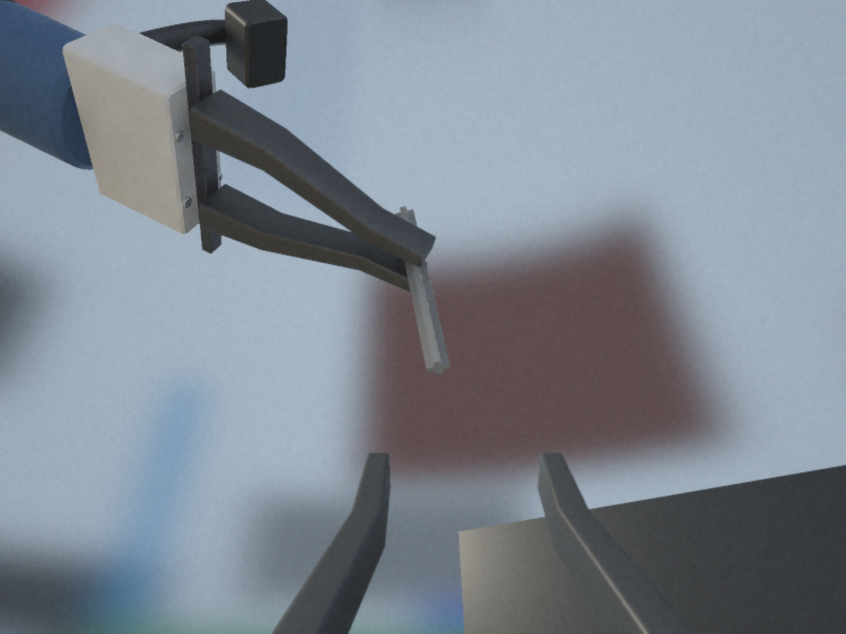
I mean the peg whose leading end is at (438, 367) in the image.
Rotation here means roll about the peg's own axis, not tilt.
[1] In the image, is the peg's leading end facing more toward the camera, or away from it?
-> Toward
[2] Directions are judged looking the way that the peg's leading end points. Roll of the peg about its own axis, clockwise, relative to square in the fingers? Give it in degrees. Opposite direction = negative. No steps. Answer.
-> 23
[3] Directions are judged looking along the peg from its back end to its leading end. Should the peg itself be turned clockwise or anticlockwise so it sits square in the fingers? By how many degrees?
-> Anticlockwise, 23 degrees
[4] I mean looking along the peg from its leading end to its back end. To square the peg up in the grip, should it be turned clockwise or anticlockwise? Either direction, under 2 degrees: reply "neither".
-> Clockwise
